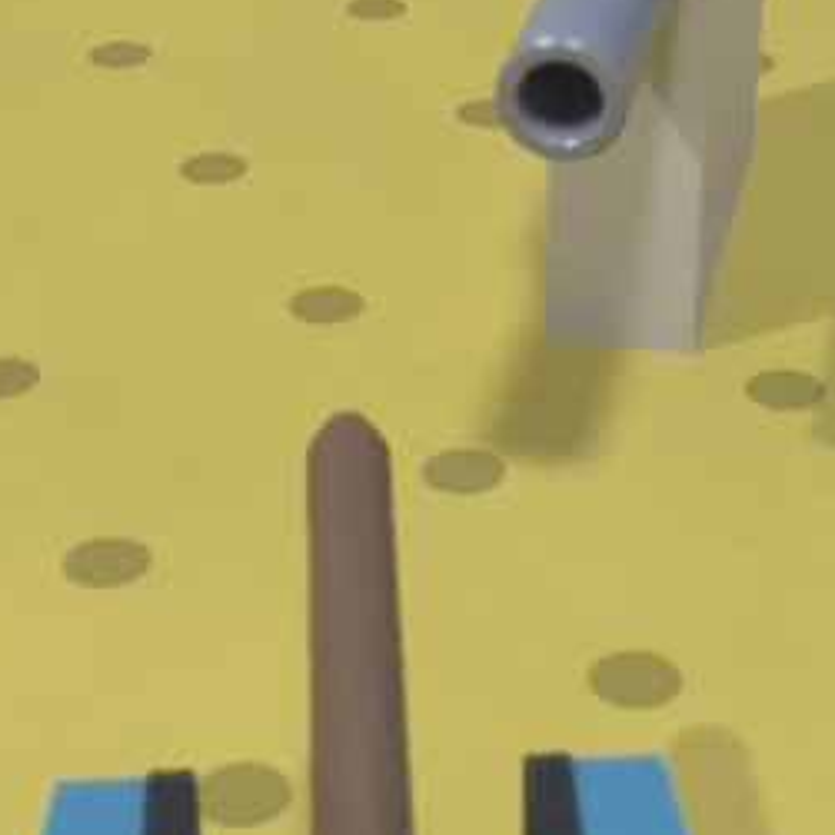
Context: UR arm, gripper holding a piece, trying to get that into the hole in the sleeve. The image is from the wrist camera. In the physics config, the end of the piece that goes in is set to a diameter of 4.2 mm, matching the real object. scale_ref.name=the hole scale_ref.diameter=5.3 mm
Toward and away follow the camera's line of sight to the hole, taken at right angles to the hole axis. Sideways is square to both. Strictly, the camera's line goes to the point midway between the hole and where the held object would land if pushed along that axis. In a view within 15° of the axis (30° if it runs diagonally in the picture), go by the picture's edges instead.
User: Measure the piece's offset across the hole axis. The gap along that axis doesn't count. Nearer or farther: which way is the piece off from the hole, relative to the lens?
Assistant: Farther
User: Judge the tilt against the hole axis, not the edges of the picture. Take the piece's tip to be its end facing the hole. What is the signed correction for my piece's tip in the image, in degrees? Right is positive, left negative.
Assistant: 15.0°
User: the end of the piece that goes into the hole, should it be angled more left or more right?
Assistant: right
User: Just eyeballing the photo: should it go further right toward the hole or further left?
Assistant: It should go further right.
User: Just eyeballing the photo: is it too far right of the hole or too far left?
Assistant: It's too far left.
